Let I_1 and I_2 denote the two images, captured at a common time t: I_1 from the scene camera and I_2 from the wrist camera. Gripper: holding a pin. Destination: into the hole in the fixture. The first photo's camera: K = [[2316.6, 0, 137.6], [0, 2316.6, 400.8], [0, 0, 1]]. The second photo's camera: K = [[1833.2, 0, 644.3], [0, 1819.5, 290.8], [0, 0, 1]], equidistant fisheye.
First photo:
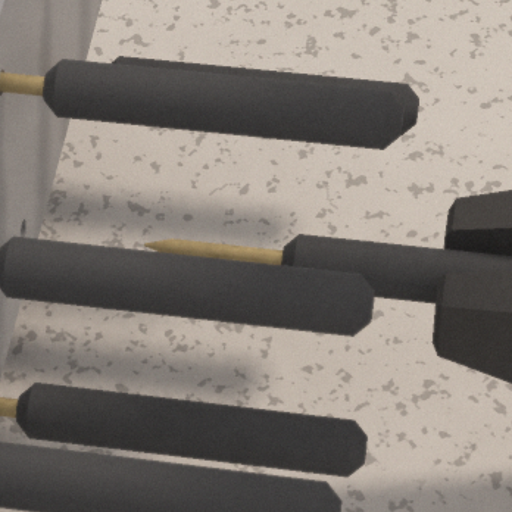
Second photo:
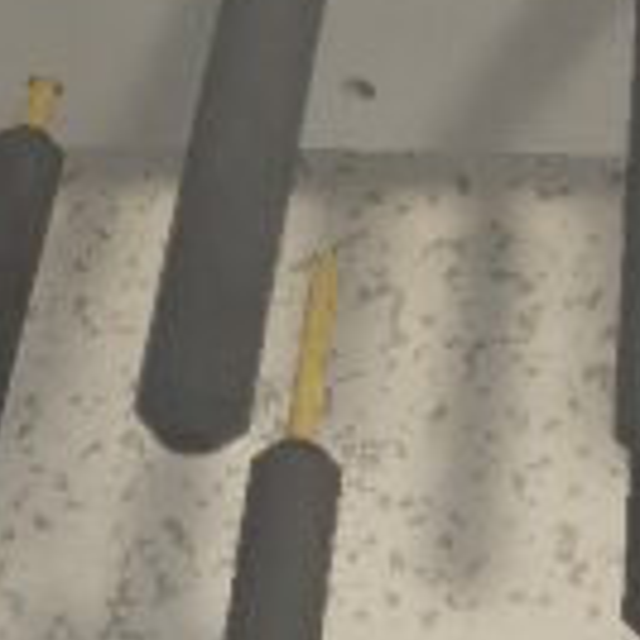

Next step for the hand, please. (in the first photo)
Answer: It's lined up and straight, so push it straight in.
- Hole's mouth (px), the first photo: (23, 231)
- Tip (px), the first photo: (144, 244)
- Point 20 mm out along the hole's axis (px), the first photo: (172, 247)
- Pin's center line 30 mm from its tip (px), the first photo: (373, 269)
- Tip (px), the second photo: (329, 246)
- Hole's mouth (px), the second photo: (356, 89)
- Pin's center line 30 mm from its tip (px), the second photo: (279, 591)
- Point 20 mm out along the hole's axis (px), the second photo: (324, 286)
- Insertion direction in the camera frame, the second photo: [0.04, -0.84, 0.53]
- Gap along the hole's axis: 16.2 mm
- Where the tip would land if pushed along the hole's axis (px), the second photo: (355, 89)
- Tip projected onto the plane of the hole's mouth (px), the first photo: (22, 231)
